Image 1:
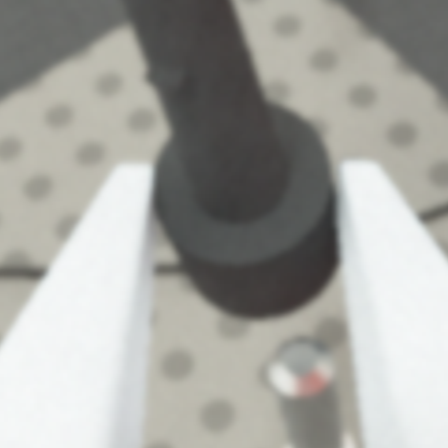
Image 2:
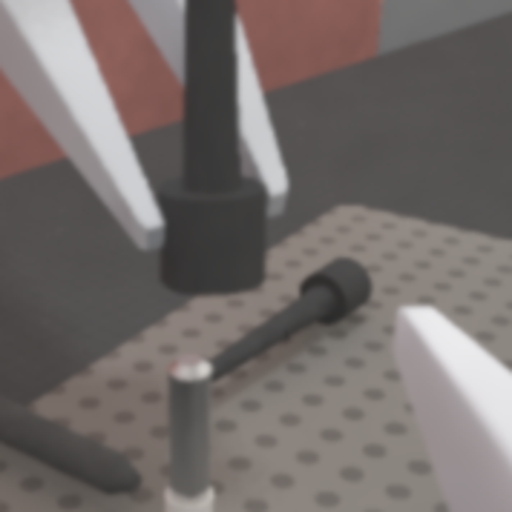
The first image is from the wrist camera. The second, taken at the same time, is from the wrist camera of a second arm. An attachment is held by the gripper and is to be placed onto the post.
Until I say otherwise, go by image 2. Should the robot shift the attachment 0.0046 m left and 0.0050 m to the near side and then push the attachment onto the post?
Not yet. That move goes the wrong way. Tilt the attachment's top 7 deg to the near side, pivoting on its lower end. Shift the attachment 0.0046 m left and 0.0050 m to the far side. Then guide it straight on.
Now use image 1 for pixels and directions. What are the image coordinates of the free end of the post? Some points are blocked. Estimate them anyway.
(300, 359)
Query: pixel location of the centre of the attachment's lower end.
(263, 244)
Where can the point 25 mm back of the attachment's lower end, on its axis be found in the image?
(231, 152)
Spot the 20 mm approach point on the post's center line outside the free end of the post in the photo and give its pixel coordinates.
(285, 291)
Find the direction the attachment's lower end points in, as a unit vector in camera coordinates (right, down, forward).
[0.14, 0.41, 0.90]
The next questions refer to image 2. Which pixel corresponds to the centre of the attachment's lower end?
(212, 279)
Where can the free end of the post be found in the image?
(189, 360)
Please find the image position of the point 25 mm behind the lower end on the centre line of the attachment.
(211, 153)
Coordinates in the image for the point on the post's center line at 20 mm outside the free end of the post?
(189, 275)
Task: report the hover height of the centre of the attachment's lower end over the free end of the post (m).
0.0214 m
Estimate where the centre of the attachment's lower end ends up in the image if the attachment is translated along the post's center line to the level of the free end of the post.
(211, 372)
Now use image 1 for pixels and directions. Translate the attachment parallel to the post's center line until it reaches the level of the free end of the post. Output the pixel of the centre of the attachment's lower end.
(280, 320)
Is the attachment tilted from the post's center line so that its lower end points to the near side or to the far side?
Far side
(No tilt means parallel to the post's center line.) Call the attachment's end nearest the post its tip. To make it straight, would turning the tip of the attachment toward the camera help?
Yes
